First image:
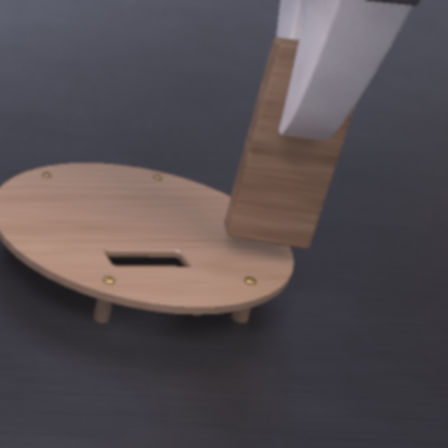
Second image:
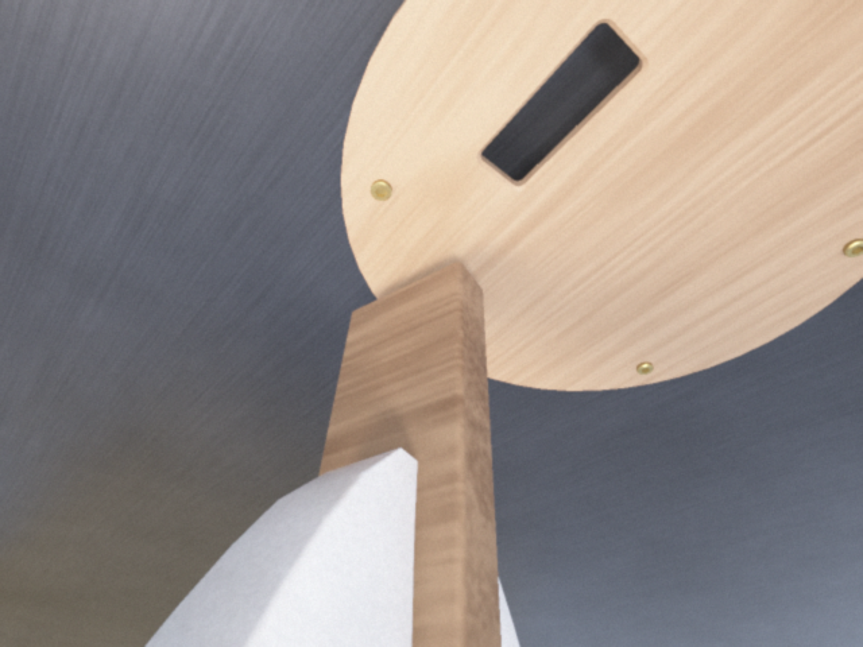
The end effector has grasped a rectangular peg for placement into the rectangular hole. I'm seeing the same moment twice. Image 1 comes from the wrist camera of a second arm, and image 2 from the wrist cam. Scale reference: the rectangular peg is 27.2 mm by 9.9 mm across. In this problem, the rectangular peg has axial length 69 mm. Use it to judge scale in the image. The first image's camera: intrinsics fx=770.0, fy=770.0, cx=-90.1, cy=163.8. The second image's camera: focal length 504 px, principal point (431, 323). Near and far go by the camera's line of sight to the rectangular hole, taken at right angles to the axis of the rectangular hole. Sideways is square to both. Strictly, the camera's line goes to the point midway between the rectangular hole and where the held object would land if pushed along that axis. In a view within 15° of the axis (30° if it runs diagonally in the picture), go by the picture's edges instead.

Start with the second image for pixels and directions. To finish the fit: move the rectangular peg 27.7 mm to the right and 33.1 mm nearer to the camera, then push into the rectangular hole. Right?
Not yet. Turn the rectangular peg 19° anticlockwise, as seen from its tail end. Then make that move, and push it straight in.
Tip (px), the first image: (264, 237)
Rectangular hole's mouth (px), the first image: (147, 257)
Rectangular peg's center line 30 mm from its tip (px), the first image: (288, 159)
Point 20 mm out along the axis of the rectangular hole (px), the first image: (158, 206)
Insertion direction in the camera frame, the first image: [-0.07, 0.91, 0.41]
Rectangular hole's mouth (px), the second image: (556, 115)
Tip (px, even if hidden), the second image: (415, 300)
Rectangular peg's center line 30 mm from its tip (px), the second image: (405, 423)
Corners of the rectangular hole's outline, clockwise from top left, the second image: (604, 19), (647, 66), (519, 191), (477, 158)
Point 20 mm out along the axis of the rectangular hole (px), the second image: (577, 176)
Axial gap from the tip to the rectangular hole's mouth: 6.8 mm
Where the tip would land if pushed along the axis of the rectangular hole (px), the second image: (417, 279)
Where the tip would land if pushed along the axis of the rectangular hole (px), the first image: (259, 253)
